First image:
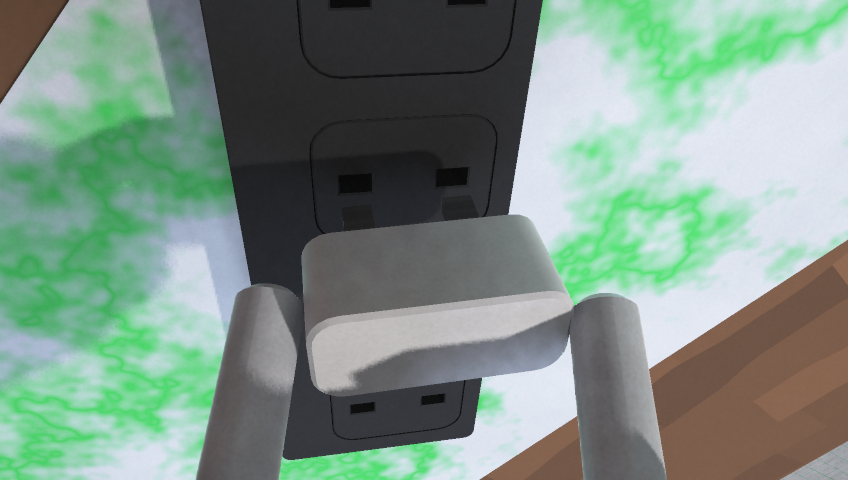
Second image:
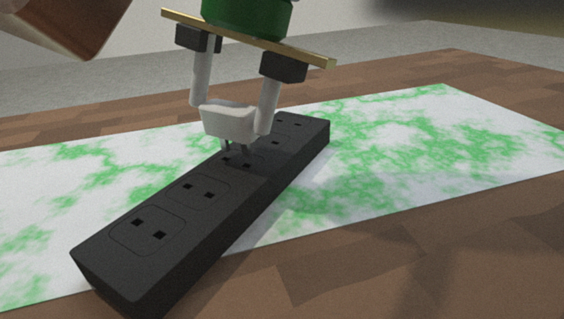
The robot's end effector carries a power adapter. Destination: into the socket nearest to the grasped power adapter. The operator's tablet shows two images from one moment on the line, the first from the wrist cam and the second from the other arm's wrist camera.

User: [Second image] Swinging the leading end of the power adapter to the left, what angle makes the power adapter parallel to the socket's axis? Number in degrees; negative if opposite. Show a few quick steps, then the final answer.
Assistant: Leading end at (236, 153)
30 mm back along its center line: (230, 120)
If it were straight, that would be at (231, 119)
The difference has a component of 1.2 px to the left
At about 1.33 px/mm, that's 1.2 / 1.33 = 0.9 mm
Its rear end leans asin(0.9 / 30) = 2° that way, so its leading end points to the right
Answer: 2

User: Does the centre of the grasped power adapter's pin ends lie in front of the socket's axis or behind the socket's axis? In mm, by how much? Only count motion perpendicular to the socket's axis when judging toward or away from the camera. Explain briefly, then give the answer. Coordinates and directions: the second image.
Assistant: The second image: leading end at (236, 153), socket at (235, 161)
The first image: leading end at (406, 207), socket at (404, 181)
Let g be the gap along the axis, d the offset away from the second image's camera, and s the offset to the right in the second image
s ≈ 1.6 mm
In the second image it looks 6.6 mm out along the axis: 0.85 g + 0.52 d = 6.6
In the first image it looks -1.0 mm across the axis (right is positive): 0.52 d - 0.85 s = -1.0
Solving: g = 7.3 mm, d = 0.7 mm
Answer: Behind, 0.7 mm

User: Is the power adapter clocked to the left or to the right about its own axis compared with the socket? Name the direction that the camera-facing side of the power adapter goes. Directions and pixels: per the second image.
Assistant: Right

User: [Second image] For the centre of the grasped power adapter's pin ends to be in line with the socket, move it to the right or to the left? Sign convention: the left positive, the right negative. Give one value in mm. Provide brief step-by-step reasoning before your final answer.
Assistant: Leading end at (236, 153), socket at (235, 161)
Gap along the axis ≈ 7.2 mm
Pushed straight in, it lands at (237, 161)
Its miss has a component of 2.0 px to the right
Scale that way ≈ 1.22 px/mm
Offset = 2.0 / 1.22 = 1.6 mm
Answer: 1.6

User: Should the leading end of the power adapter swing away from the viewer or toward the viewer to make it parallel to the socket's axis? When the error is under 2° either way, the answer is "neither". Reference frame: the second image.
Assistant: neither

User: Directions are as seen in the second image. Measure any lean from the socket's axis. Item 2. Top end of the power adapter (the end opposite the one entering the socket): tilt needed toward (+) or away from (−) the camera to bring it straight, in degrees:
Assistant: -2°
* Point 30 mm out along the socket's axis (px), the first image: (427, 272)
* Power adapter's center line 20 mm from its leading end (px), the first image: (422, 266)
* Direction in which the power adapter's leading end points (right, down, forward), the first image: [-0.18, -0.62, 0.76]
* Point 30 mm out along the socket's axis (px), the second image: (230, 129)
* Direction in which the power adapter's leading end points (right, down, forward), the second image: [0.07, 0.83, 0.55]
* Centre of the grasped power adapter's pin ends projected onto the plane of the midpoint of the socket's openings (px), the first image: (401, 187)
